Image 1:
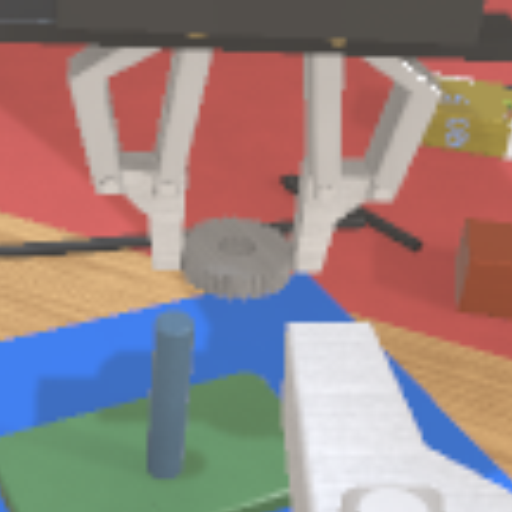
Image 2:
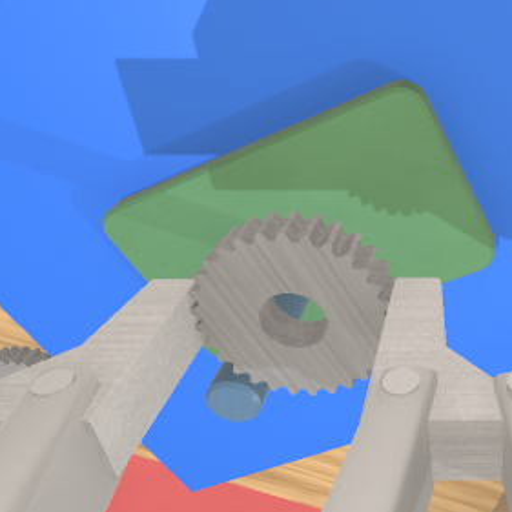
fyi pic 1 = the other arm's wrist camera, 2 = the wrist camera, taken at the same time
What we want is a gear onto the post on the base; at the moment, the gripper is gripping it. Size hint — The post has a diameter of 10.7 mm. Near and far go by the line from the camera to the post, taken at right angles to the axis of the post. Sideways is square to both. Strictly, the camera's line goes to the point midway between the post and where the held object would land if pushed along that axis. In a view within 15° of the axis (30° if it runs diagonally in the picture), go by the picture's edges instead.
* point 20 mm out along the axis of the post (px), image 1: [179, 257]
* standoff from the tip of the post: 0.2 mm
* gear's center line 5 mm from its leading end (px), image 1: [236, 252]

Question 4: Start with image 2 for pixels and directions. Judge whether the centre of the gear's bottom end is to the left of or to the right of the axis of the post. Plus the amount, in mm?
right, 3.2 mm

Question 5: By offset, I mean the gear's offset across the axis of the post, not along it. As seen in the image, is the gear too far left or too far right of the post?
Too far right
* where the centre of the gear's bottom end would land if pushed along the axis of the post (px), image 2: [305, 295]
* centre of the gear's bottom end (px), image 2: [305, 295]
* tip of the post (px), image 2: [231, 404]
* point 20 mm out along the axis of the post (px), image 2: [187, 493]
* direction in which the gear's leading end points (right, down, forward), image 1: [-0.07, 0.82, 0.56]
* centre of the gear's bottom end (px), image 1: [235, 267]

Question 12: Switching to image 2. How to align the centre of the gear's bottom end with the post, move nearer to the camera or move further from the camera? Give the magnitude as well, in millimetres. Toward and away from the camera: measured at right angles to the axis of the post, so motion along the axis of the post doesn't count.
further, 31.5 mm

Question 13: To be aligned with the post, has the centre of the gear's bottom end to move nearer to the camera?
no
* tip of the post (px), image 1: [175, 320]
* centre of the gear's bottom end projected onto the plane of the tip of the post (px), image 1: [235, 267]
